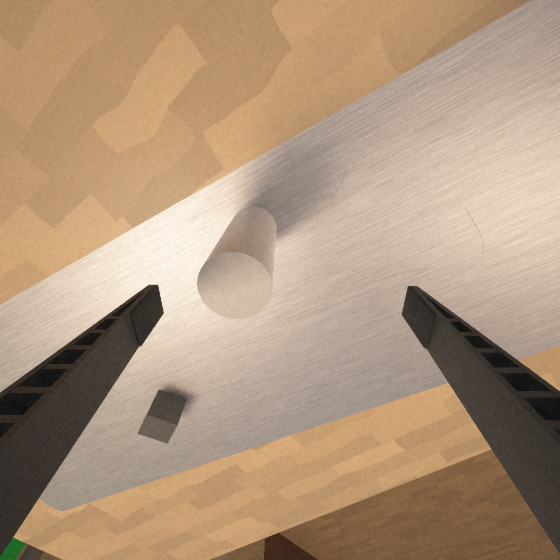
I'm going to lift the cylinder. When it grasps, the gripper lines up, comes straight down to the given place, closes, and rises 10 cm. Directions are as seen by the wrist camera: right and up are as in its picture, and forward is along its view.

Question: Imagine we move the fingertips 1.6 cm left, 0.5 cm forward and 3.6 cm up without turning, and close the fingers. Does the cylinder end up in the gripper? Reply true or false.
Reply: false

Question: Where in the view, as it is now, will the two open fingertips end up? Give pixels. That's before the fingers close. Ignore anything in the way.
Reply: (130, 218) and (364, 219)

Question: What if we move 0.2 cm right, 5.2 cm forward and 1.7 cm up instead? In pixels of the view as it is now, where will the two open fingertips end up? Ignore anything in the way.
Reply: (199, 265) and (371, 266)

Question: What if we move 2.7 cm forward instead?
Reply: (182, 295) and (382, 296)

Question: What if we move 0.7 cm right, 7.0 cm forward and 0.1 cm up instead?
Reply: (213, 290) and (370, 291)

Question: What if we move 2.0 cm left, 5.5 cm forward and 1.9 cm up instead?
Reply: (164, 263) and (334, 263)

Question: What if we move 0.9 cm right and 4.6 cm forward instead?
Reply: (208, 294) and (386, 295)

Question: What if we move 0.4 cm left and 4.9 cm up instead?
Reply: (151, 187) and (394, 188)

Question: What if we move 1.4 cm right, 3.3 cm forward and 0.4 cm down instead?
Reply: (211, 302) and (404, 303)

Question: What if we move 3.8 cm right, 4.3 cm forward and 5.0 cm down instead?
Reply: (255, 379) and (436, 381)
